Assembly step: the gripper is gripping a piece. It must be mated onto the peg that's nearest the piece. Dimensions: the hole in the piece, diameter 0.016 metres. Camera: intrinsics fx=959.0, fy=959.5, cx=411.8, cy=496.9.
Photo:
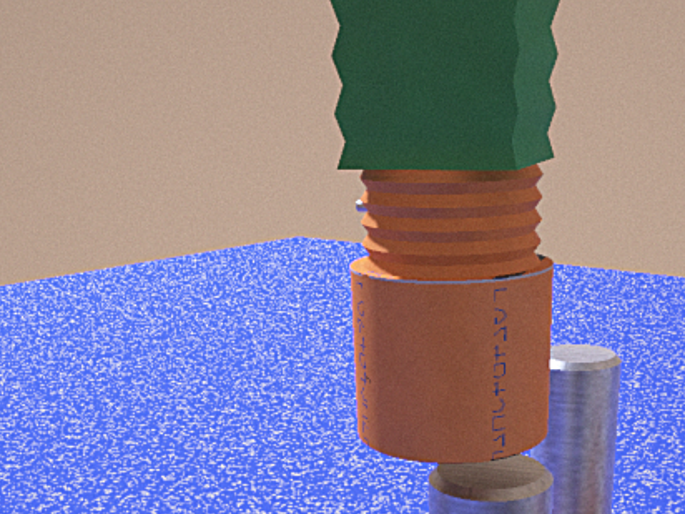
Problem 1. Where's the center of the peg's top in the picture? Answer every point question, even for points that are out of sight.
[490, 468]
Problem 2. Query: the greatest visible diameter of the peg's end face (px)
107 px
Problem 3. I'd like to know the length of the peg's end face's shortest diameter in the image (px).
39 px
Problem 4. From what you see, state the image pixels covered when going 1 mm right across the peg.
8.1
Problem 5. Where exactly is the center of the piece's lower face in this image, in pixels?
[452, 431]
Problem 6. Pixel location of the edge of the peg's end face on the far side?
[489, 450]
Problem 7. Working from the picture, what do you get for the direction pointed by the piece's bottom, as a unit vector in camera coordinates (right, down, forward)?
[0.02, 0.92, 0.39]
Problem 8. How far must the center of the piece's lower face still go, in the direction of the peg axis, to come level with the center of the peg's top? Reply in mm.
4.7 mm
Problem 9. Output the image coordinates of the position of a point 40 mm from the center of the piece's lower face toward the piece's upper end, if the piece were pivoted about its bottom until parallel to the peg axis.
[450, 73]
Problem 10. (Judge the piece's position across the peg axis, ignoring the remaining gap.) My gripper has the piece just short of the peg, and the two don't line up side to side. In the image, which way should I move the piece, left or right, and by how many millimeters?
Right, 4.7 mm
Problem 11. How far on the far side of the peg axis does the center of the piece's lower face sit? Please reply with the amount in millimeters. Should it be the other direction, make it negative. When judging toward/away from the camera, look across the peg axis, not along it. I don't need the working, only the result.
0.6
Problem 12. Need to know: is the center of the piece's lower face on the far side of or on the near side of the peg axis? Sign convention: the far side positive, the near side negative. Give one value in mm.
0.6
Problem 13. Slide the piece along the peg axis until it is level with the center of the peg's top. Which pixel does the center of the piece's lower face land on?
[452, 467]
